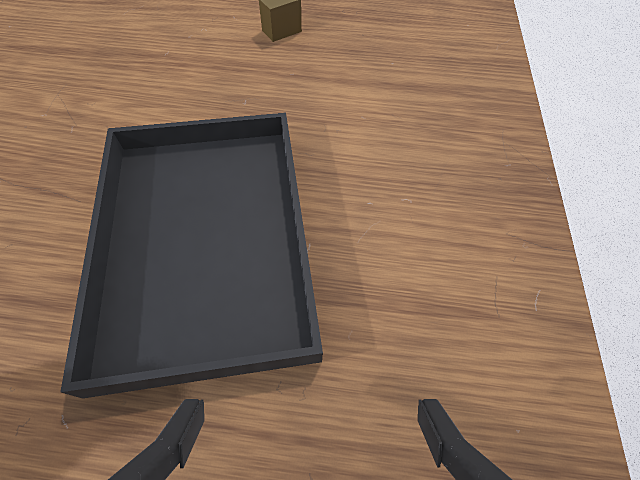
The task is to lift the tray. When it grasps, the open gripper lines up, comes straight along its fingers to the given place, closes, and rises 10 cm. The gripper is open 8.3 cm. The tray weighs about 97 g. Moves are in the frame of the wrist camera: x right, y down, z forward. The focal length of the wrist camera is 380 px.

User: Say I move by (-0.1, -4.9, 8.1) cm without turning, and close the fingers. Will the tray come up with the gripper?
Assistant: Yes.

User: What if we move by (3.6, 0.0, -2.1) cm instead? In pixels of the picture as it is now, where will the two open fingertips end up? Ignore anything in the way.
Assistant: (293, 437) and (540, 437)

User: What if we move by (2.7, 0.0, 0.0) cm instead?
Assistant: (272, 409) and (485, 409)

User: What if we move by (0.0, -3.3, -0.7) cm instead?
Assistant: (198, 328) and (422, 329)
